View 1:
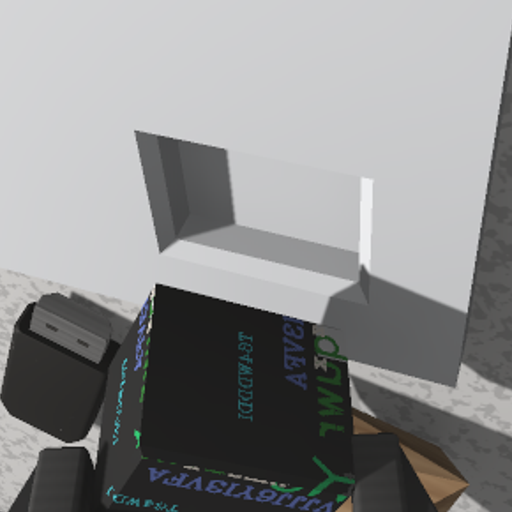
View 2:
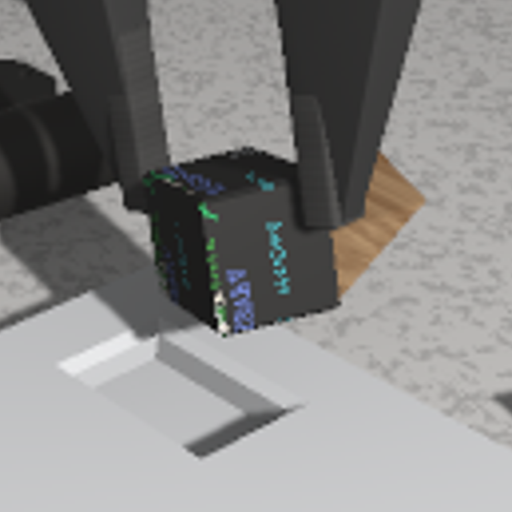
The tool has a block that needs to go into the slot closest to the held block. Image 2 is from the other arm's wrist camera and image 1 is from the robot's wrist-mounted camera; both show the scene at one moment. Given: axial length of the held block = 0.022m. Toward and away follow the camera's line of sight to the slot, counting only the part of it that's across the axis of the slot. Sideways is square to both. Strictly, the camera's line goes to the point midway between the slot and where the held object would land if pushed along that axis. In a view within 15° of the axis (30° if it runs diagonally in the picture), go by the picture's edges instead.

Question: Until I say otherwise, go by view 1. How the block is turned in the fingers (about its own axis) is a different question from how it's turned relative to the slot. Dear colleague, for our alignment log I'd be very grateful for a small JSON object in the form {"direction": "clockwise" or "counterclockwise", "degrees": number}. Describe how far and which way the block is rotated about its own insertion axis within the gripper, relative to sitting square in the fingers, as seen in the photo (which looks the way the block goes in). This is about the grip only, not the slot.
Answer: {"direction": "clockwise", "degrees": 27}

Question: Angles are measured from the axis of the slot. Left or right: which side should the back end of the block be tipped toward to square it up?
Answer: Left

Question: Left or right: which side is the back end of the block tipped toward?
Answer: Right

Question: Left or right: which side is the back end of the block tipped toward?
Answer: Right

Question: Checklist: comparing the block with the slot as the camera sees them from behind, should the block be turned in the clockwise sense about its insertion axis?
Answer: No

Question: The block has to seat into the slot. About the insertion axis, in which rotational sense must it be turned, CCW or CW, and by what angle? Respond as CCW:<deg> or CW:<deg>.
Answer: CCW:27

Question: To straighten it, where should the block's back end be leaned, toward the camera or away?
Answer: It should be leaned away from the camera.

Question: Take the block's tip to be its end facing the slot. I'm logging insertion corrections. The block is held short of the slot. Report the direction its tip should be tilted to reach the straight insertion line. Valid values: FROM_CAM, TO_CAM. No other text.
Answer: TO_CAM

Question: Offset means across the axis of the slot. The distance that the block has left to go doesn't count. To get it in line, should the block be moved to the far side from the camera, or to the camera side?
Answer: To the camera side, 11.7 mm.
